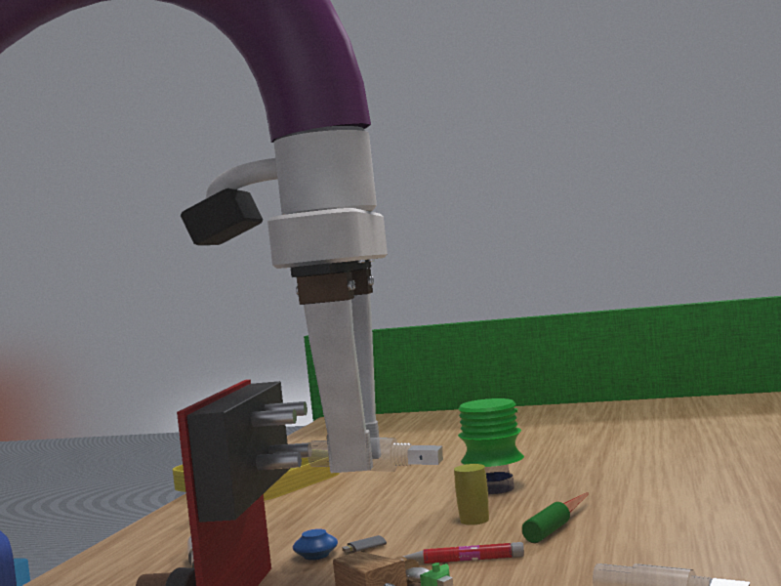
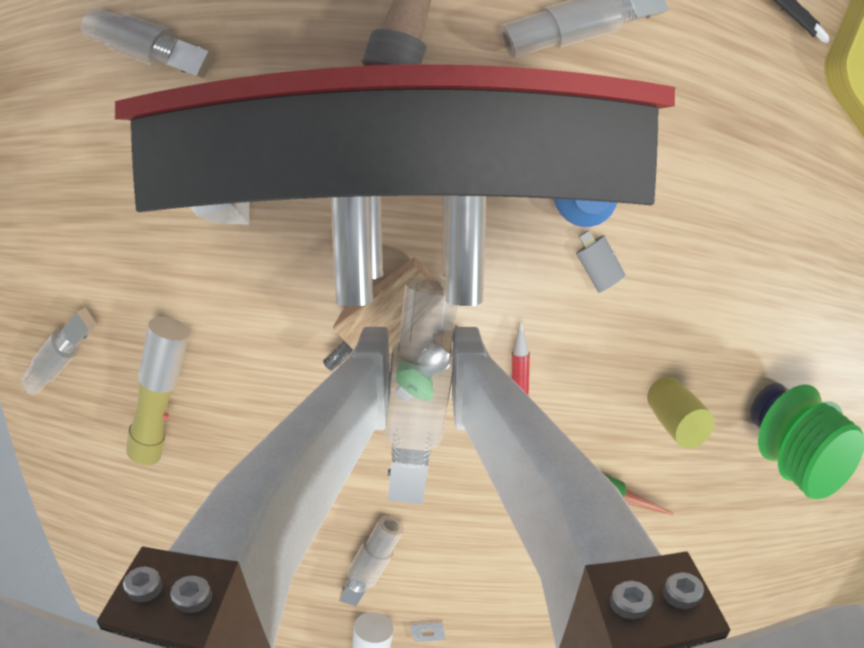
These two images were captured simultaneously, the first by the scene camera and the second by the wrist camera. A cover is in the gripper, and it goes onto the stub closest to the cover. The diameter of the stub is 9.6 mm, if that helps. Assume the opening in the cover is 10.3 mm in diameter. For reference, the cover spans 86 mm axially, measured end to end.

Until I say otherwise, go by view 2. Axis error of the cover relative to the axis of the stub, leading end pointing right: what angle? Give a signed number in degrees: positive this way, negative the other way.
7
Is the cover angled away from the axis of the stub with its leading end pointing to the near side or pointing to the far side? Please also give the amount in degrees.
Near side, 3°
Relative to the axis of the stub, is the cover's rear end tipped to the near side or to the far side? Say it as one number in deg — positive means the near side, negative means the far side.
-3
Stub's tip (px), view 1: [310, 449]
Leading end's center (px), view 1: [312, 453]
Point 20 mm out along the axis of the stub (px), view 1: [339, 447]
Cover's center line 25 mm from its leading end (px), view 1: [348, 453]
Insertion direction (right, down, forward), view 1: [-0.98, 0.10, 0.16]
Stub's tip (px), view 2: [457, 275]
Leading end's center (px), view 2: [432, 285]
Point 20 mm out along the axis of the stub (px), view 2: [456, 336]
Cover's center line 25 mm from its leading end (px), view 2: [423, 357]
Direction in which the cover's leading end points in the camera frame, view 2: [0.12, -0.91, -0.40]
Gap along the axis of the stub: 3.4 mm
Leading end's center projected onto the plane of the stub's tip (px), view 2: [433, 274]
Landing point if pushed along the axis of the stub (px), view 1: [307, 453]
